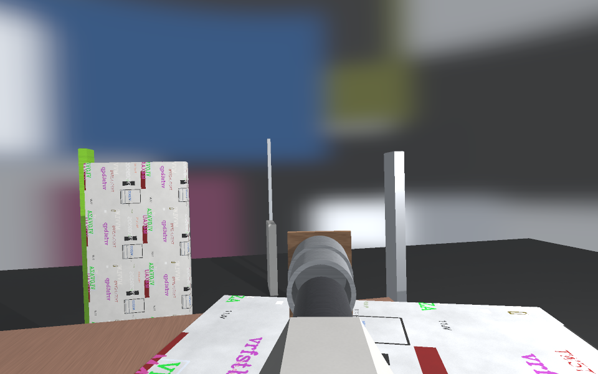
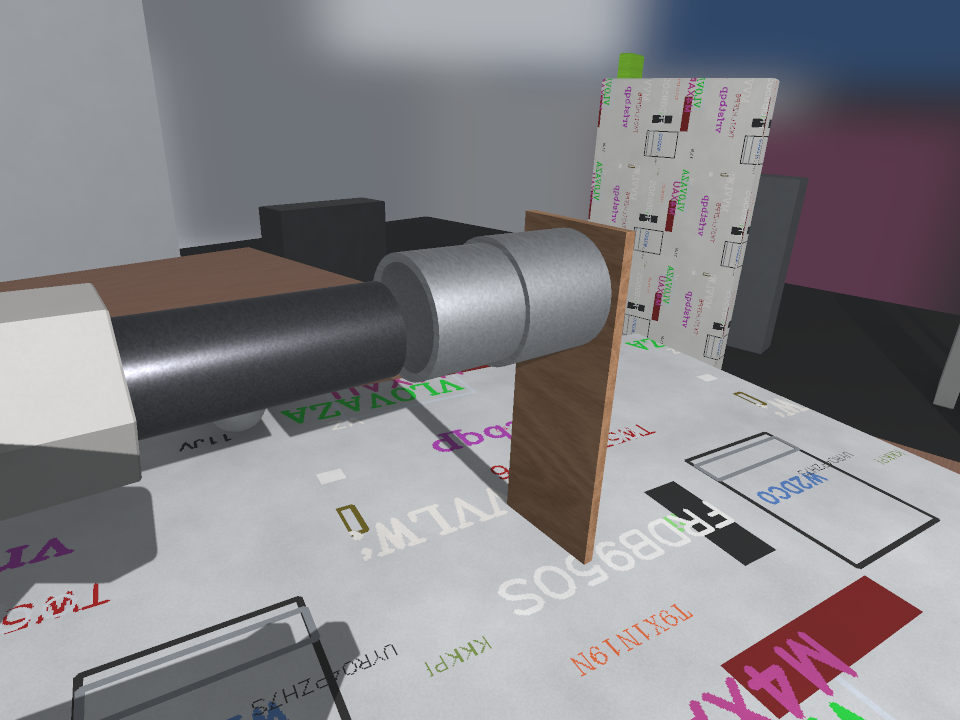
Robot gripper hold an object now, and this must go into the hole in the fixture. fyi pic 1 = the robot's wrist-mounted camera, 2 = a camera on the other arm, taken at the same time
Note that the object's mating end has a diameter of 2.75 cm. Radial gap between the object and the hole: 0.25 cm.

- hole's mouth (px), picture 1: x=321, y=294
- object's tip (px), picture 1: x=321, y=302
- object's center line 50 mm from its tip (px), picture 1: x=324, y=352
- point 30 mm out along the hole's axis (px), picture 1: x=322, y=317
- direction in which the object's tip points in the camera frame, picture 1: [0.05, -0.02, 1.00]
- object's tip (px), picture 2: x=381, y=329
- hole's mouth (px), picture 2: x=402, y=318
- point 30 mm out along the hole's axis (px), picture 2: x=301, y=337
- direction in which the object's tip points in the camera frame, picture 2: [0.79, -0.19, 0.59]
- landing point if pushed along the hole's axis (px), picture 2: x=403, y=325
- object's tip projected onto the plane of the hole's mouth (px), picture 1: x=321, y=297
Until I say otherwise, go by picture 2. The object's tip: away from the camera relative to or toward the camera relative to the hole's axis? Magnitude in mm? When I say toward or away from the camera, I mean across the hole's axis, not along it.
away, 1 mm
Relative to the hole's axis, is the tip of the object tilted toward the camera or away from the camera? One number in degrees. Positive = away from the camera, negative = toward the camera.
0
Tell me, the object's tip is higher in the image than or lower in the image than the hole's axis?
lower
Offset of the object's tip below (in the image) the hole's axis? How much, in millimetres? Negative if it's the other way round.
+2
